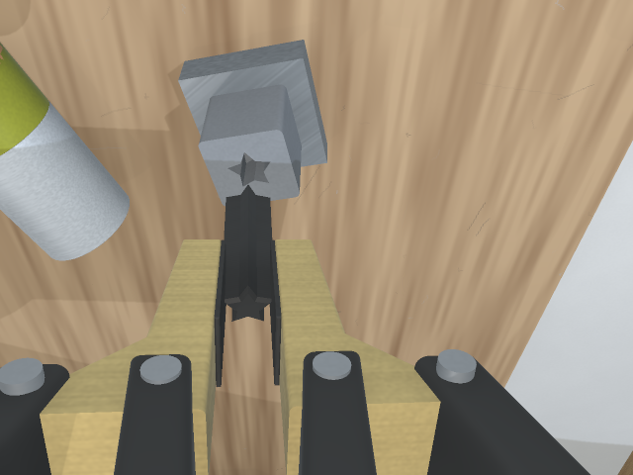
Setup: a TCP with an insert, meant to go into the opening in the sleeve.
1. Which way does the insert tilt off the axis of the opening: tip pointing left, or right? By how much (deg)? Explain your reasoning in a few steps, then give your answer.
Tip at [248, 201]
30 mm back along its center line: [248, 303]
If it were straight, that would be at [233, 316]
The difference has a component of 12.9 px right
At about 5.83 px/mm, that's 12.9 / 5.83 = 2.2 mm
Its back end leans asin(2.2 / 30) = 4° that way, so its tip points left
Final answer: 4° left

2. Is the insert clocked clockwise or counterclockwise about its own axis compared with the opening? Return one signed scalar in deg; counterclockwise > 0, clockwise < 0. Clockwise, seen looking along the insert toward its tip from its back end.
-16

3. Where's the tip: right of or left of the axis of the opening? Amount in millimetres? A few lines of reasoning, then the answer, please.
Tip at [248, 201], opening at [250, 170]
Gap along the axis ≈ 9.3 mm
Pushed straight in, it lands at [251, 173]
Its miss has a component of 1.4 px right
Scale that way ≈ 4.56 px/mm
Offset = 1.4 / 4.56 = 0.3 mm
Final answer: 0.3 mm right

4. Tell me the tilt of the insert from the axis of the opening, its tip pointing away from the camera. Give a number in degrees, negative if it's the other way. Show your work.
If it were straight, the insert would be seen about 42° from end-on
It's seen about 36° from end-on
Its back end leans 42 - 36 = 6° towards the camera, so its tip points away from the camera
Final answer: +6

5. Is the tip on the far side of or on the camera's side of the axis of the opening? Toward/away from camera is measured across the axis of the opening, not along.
Far side

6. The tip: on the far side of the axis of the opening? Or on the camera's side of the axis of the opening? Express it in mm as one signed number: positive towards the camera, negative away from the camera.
-0.7
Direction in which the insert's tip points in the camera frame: [-0.09, -0.63, 0.77]
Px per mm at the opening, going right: 4.6
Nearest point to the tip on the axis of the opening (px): [247, 198]
